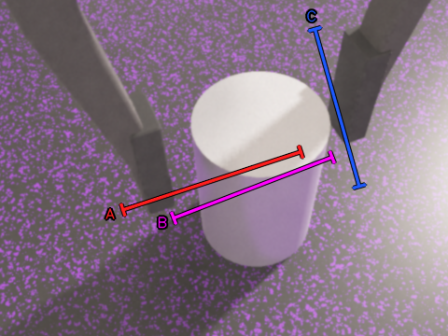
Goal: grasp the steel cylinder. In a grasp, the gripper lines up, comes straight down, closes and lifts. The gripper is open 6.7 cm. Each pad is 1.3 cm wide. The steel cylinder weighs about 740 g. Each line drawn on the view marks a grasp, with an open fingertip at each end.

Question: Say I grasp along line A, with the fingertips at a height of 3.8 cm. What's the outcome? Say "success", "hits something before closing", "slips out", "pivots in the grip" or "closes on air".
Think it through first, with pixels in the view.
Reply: Open fingertips: [123, 209] and [300, 151]
Way in: a finger hits the steel cylinder at [320, 123].
Answer: hits something before closing
